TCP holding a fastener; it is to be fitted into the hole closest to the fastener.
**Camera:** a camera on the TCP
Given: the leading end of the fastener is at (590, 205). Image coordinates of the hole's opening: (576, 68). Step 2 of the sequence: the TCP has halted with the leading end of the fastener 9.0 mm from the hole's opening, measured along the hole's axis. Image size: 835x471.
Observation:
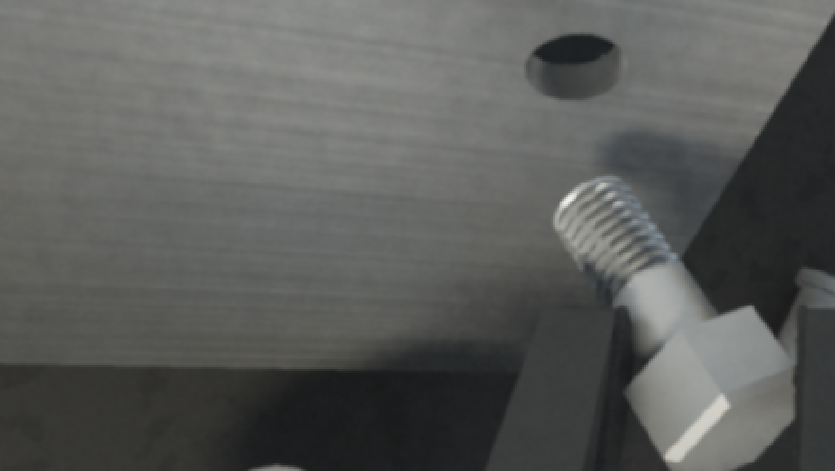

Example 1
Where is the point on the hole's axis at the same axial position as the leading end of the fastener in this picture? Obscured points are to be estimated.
(584, 143)
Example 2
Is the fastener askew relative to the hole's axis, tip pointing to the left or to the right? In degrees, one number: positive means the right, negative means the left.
-21
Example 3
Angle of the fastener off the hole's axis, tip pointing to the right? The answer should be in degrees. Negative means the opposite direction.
-21
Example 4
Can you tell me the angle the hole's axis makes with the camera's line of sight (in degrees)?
48
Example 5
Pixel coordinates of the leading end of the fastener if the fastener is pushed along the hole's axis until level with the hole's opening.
(582, 131)
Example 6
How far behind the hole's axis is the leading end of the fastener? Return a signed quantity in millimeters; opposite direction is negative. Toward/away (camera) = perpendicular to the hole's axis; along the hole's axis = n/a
+9.5
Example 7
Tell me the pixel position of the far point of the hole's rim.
(579, 100)
